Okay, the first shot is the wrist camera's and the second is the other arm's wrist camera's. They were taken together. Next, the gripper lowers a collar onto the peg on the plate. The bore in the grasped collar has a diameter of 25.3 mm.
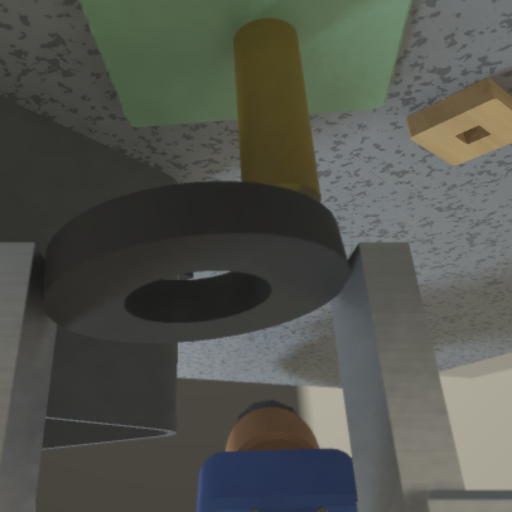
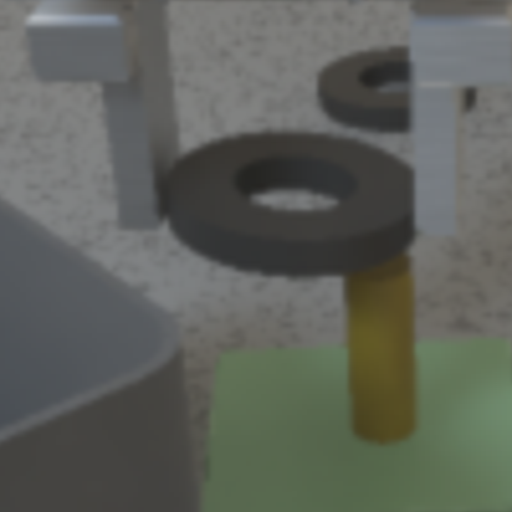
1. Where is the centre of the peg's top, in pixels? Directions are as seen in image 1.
[281, 202]
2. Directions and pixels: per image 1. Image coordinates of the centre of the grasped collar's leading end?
[193, 253]
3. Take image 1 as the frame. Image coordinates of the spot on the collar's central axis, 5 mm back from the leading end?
[196, 280]
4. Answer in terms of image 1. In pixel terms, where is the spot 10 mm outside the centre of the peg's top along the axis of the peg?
[286, 252]
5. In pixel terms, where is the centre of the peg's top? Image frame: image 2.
[377, 263]
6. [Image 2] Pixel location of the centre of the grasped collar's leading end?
[294, 218]
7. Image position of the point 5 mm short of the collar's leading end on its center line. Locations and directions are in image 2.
[295, 196]
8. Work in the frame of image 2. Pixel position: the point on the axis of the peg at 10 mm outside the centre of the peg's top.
[375, 220]
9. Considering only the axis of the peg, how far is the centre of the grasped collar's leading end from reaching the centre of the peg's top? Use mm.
10.2 mm
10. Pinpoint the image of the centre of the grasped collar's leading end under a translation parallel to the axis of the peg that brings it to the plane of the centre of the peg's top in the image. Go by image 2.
[297, 261]
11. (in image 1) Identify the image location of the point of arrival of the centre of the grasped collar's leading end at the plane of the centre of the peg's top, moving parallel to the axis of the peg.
[192, 202]
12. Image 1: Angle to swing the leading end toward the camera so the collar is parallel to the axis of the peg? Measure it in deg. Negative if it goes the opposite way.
1
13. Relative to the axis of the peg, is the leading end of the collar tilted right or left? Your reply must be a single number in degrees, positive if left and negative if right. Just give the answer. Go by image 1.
6
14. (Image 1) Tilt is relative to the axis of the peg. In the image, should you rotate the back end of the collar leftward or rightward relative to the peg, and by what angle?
Leftward, 6°
